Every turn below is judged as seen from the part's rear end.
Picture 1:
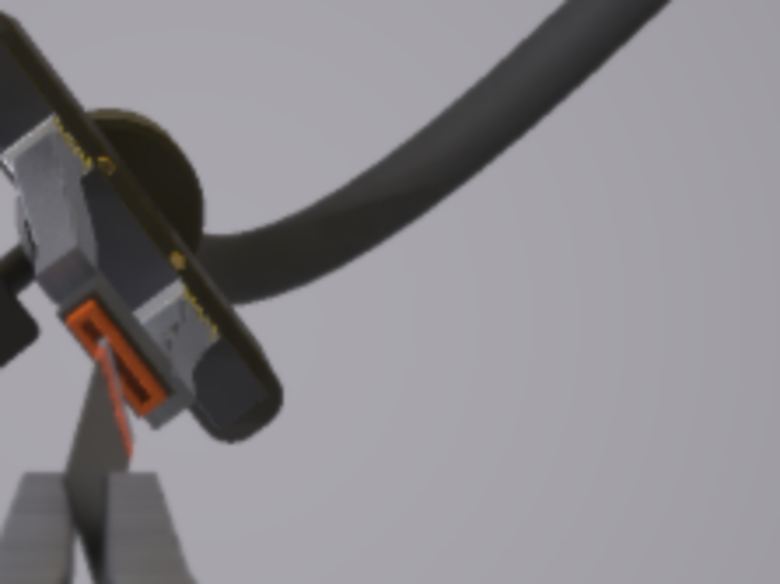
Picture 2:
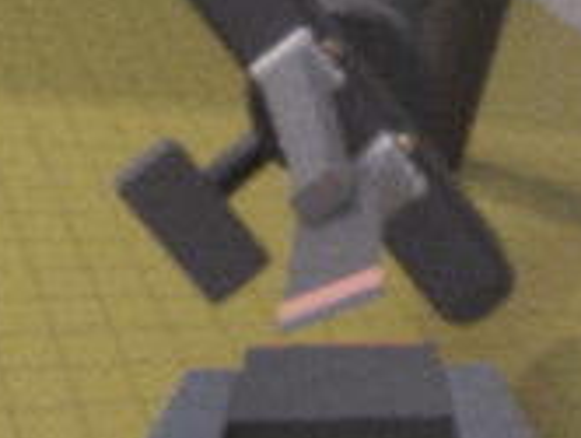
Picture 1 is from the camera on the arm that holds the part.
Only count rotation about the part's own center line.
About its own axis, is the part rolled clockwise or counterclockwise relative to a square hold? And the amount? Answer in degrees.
Counterclockwise, 15°
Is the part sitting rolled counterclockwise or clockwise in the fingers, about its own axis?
Counterclockwise
